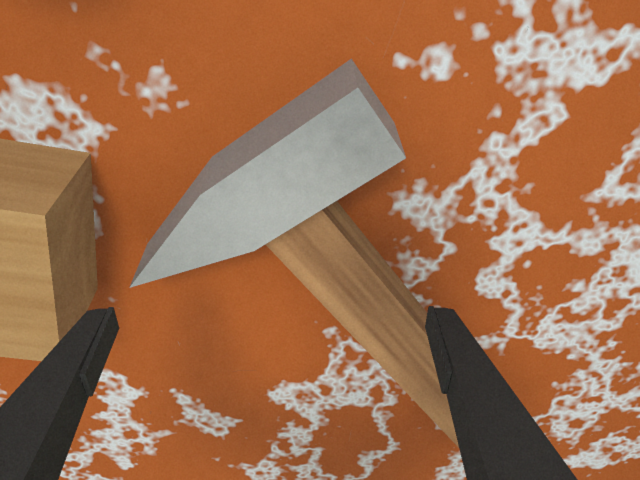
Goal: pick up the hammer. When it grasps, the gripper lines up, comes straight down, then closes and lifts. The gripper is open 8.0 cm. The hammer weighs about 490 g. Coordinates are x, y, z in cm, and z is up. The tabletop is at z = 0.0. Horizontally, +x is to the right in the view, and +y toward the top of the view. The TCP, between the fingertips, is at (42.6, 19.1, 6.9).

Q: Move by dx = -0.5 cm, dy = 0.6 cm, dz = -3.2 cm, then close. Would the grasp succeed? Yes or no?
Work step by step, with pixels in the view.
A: Open fingertips: (127, 227) and (394, 227)
Their height above the table: 3.6 cm
Way in: clear.
Between the pads: nothing. They close 1.0 cm short of it.
Answer: No

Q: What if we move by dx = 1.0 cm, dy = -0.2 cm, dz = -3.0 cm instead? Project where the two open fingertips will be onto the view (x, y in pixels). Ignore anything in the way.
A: (178, 255) and (439, 254)

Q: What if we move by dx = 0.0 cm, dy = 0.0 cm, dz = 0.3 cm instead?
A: (113, 326) and (428, 325)
